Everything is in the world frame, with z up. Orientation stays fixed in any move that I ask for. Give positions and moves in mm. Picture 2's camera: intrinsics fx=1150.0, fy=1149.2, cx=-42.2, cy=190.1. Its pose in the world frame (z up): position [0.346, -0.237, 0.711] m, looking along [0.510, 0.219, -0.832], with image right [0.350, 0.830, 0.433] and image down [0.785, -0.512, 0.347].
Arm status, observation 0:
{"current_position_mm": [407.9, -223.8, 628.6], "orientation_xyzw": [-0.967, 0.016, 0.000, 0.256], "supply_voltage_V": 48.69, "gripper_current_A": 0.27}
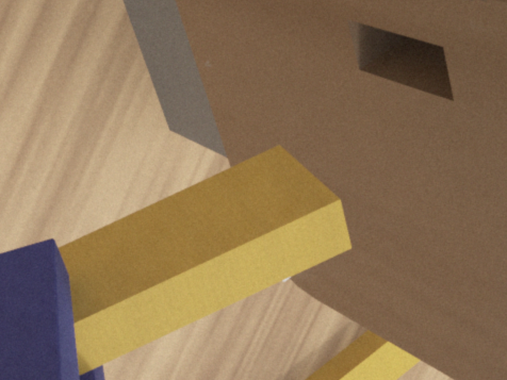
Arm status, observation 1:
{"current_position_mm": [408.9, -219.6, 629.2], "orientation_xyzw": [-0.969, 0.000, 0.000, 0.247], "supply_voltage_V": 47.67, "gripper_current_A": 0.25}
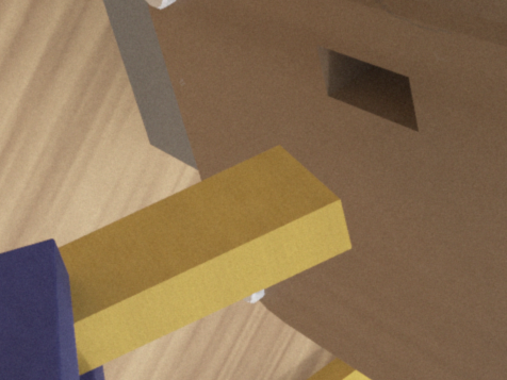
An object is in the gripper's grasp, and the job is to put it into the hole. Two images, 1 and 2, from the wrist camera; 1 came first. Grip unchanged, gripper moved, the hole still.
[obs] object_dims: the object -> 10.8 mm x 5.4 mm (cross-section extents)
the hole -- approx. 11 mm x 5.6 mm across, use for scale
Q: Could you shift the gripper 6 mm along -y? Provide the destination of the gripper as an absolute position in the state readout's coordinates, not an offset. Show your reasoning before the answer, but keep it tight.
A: Now at [408.9, -219.6, 629.2]
Move by [0.0, -6.0, 0.0]
x: 408.9 + 0.0 = 408.9
y: -219.6 - 6.0 = -225.6
z: 629.2 + 0.0 = 629.2
Final answer: [408.9, -225.6, 629.2]
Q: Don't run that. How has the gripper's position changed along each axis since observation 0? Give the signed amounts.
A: [1.0, 4.2, 0.6]
